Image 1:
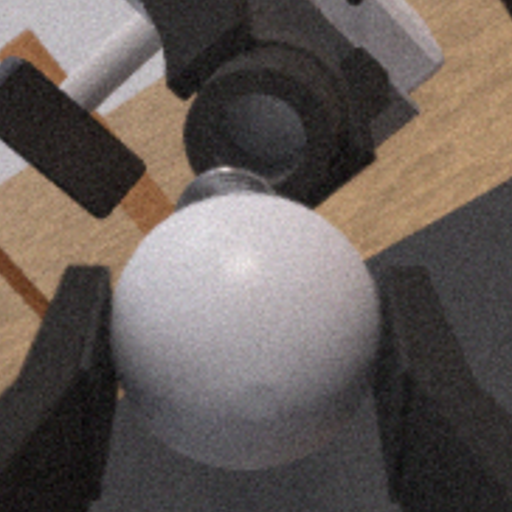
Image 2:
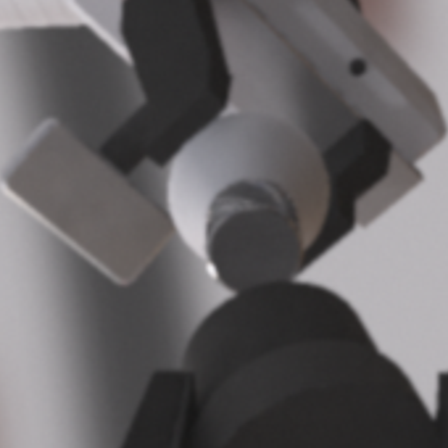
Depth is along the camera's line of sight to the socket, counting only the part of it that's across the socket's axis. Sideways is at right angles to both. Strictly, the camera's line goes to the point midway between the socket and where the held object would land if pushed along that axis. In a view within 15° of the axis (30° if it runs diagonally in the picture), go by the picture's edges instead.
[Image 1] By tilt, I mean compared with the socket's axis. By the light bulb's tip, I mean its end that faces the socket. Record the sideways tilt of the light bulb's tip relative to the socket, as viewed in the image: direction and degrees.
Left, 12°

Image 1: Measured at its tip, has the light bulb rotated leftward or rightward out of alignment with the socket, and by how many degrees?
Leftward, 12°

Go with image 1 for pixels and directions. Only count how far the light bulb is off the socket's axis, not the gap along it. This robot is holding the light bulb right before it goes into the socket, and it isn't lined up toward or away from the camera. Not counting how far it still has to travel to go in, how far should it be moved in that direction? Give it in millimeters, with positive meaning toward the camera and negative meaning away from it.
+4.7 mm
